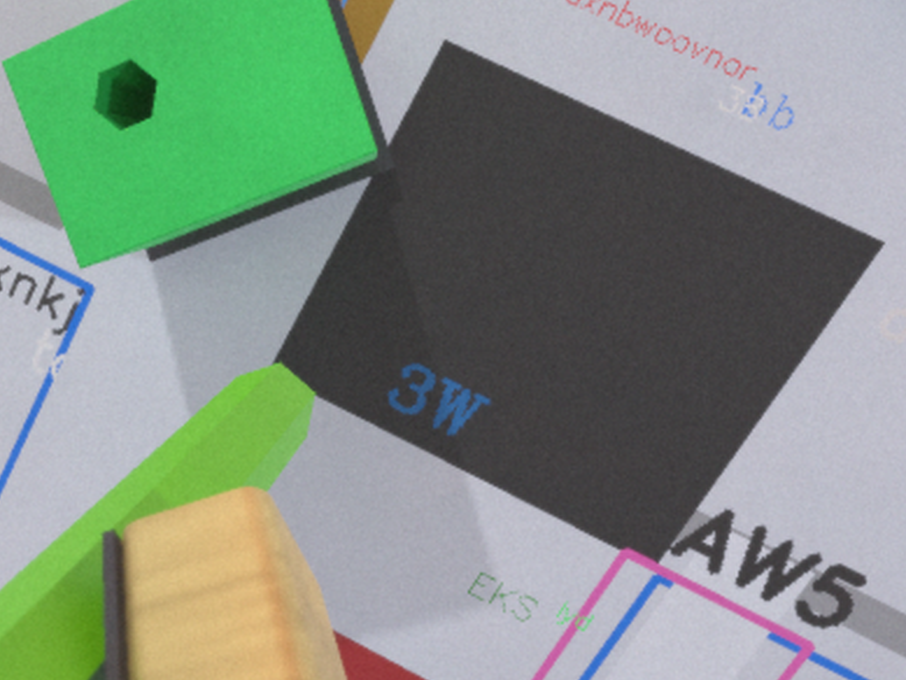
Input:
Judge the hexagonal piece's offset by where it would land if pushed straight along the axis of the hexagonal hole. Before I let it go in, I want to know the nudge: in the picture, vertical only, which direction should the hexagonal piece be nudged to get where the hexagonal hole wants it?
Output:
Up
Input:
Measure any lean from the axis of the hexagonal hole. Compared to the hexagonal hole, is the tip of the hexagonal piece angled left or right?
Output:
Right.
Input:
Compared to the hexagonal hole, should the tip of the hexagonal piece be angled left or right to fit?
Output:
Left.
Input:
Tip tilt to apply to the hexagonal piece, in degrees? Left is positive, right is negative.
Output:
+8°
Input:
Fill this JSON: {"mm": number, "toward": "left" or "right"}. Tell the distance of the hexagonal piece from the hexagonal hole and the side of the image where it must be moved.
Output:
{"mm": 24, "toward": "left"}
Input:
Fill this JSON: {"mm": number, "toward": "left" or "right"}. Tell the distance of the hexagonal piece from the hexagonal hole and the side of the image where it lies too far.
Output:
{"mm": 24, "toward": "right"}
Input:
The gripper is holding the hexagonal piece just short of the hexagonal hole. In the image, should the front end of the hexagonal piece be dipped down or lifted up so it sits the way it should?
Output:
down
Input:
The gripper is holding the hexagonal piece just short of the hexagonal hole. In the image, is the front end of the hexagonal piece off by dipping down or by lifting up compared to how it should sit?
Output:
up
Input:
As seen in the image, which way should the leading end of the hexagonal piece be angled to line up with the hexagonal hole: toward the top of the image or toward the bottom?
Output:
bottom
